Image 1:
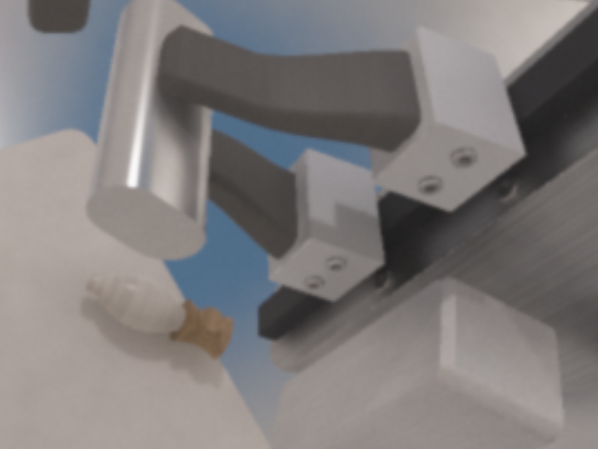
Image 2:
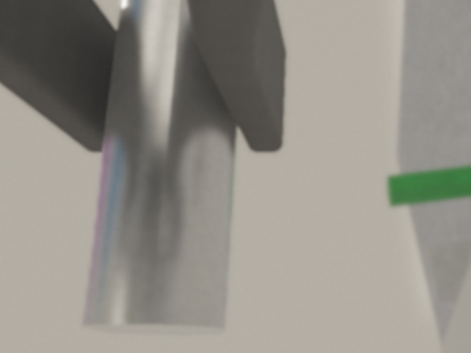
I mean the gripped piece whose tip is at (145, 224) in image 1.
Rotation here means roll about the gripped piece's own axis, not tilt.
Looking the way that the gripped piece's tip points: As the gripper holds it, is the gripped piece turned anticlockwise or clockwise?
Anticlockwise

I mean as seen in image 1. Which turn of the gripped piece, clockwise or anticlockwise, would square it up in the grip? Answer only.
Anticlockwise

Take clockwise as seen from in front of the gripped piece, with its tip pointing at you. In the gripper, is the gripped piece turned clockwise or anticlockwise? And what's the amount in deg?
Clockwise, 19°
